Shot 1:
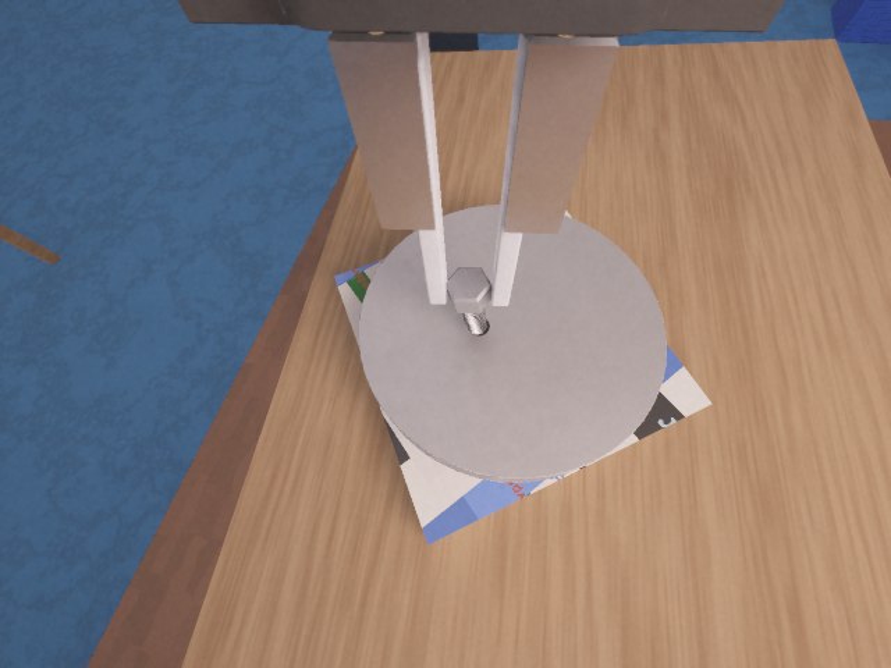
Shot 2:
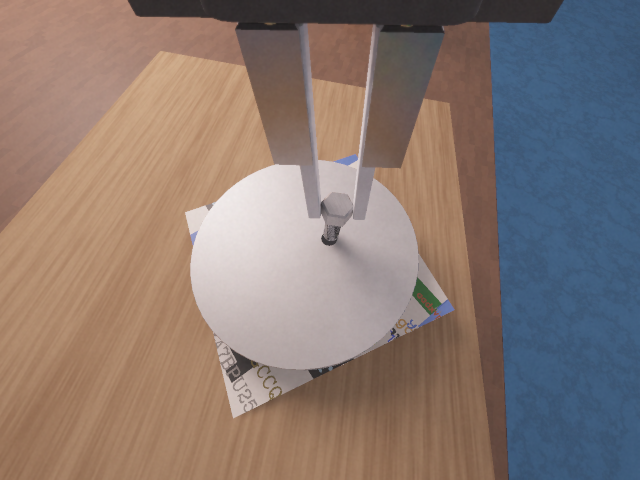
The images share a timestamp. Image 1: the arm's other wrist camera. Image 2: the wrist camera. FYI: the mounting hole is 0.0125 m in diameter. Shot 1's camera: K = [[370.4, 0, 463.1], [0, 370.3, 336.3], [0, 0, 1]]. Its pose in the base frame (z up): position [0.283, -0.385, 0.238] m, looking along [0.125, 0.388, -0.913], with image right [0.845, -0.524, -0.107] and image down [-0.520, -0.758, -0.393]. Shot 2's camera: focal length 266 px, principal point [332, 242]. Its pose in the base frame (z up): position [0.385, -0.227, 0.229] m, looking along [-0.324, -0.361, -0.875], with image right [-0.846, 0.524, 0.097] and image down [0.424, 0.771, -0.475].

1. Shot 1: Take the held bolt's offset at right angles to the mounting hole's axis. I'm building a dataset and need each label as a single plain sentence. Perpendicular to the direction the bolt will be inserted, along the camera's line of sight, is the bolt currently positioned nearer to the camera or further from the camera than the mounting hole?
It is positioned nearer to the camera.
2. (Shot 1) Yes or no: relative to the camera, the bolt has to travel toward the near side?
No
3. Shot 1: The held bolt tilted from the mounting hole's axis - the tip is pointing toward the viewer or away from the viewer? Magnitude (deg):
away, 1 deg
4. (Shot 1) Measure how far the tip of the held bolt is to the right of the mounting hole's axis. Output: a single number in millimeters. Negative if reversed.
-1
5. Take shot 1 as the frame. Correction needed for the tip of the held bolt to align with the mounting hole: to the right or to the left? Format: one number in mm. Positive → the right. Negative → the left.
1
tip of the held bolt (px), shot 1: [476, 325]
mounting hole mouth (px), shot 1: [478, 325]
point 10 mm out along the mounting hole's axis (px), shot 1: [479, 317]
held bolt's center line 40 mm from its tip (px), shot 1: [468, 284]
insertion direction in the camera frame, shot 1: [0.01, 0.44, 0.90]
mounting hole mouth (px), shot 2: [329, 238]
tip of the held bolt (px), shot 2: [330, 234]
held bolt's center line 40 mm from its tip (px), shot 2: [337, 205]
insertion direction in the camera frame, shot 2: [0.01, 0.44, 0.90]
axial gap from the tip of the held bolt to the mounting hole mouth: 4 mm
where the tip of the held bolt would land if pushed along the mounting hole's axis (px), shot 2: [330, 236]
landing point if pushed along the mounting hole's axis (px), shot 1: [476, 328]
